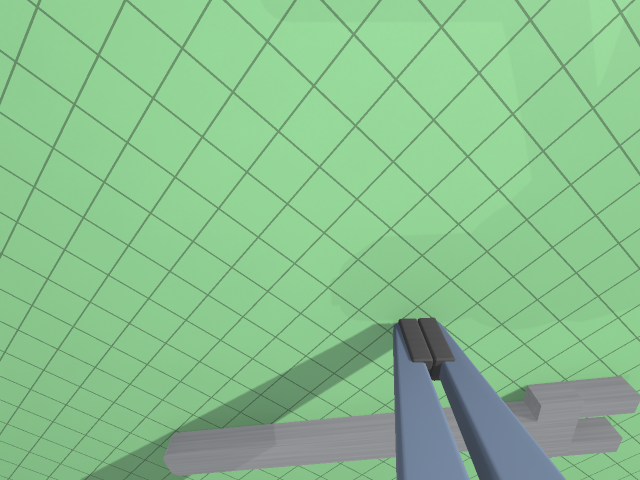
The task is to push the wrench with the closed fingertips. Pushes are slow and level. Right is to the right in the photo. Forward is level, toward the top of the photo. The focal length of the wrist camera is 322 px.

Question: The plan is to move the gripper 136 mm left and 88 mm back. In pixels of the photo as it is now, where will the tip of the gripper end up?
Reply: (100, 474)

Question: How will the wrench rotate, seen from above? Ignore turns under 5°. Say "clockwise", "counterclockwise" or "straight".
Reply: straight
